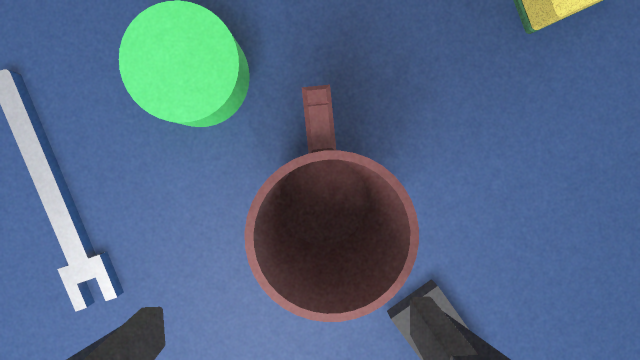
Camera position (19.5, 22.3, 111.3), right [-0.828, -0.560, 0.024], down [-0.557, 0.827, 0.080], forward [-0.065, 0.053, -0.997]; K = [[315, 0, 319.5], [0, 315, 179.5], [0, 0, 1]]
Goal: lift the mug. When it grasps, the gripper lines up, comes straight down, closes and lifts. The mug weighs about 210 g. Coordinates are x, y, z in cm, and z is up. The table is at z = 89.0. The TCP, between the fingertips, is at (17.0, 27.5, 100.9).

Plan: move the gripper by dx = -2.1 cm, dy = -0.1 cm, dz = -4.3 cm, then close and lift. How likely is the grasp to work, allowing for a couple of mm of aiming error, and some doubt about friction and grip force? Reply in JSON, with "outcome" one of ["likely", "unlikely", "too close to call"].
{"outcome": "unlikely"}
